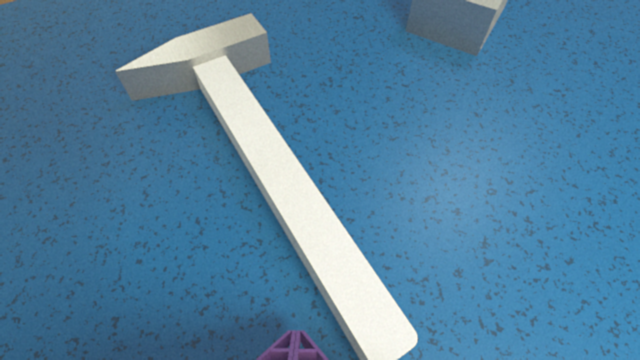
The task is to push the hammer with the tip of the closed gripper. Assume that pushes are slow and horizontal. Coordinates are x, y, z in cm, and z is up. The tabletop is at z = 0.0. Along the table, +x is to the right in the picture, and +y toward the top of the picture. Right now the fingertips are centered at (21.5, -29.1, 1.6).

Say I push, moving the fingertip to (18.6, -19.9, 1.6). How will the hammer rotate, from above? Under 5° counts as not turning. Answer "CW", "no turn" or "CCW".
no turn

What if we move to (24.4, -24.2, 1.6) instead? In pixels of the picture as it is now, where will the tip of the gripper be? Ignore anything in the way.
(355, 233)

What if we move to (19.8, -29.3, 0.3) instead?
(260, 345)
